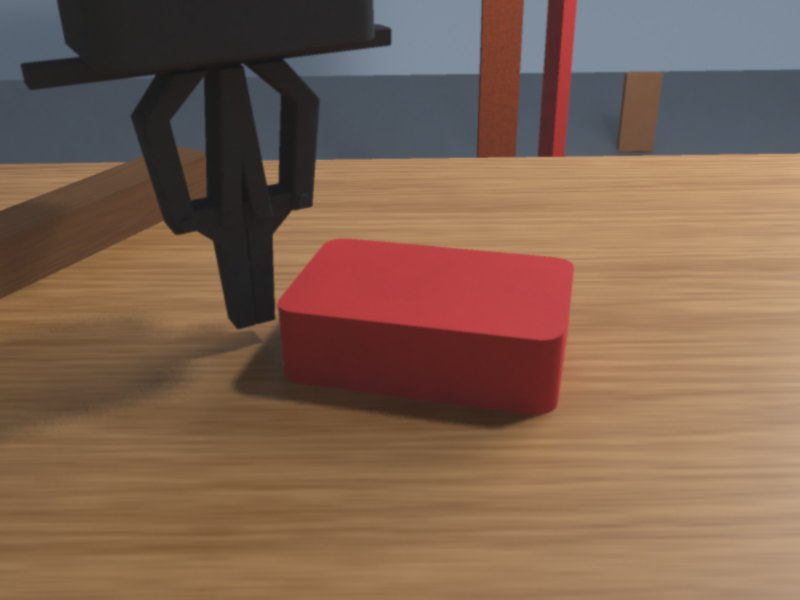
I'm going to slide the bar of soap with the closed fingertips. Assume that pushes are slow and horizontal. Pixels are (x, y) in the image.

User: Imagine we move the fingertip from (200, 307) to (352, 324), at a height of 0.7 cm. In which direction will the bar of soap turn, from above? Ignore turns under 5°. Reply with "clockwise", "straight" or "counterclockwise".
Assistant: straight
